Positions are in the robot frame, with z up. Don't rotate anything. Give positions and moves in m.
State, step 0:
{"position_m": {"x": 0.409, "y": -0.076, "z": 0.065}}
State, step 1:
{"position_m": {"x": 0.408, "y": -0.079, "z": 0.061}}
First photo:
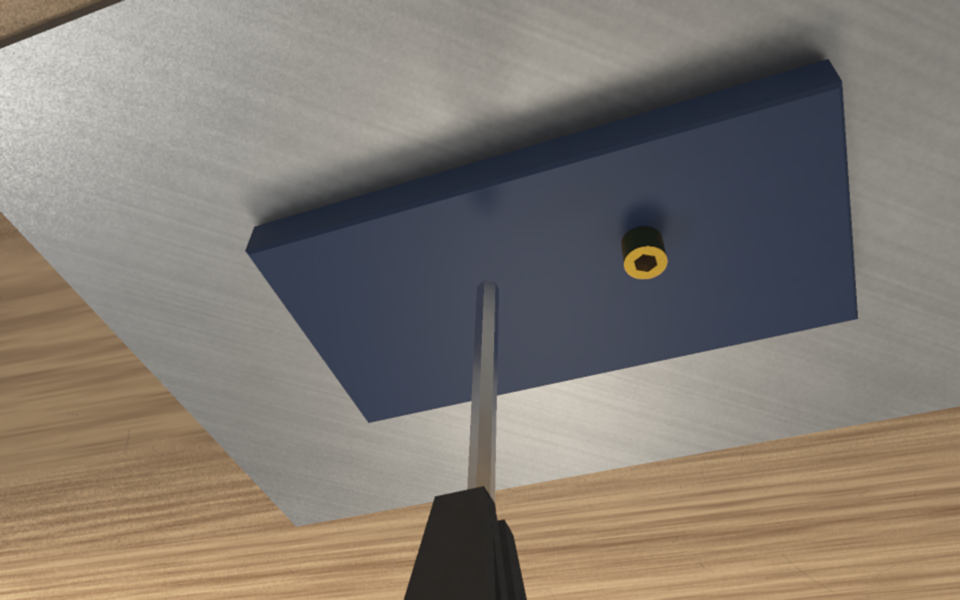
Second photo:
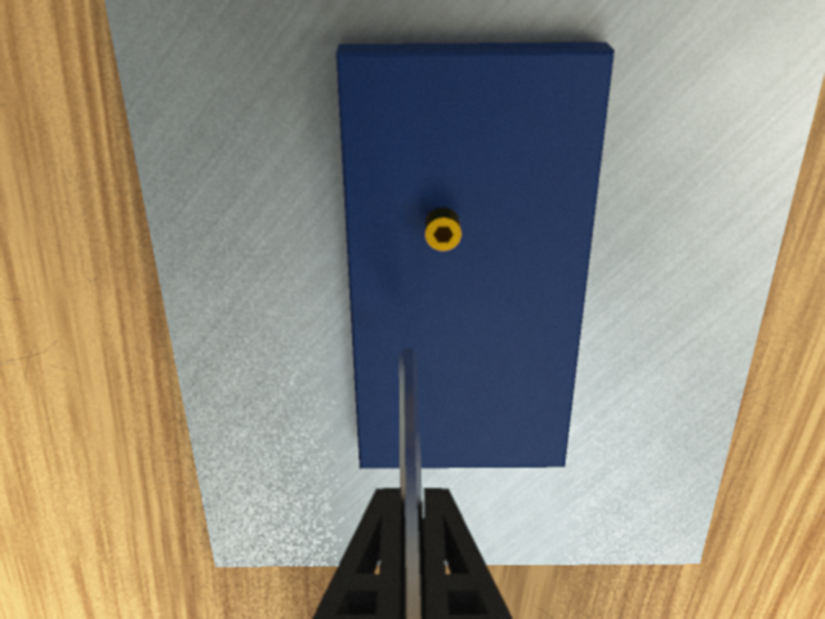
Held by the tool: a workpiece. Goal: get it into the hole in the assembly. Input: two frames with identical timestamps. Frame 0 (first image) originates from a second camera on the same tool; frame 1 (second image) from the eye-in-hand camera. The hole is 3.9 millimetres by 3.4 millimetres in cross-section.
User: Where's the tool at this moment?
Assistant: {"x": 0.408, "y": -0.079, "z": 0.061}
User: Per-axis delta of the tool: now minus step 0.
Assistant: {"x": -0.001, "y": -0.003, "z": -0.004}
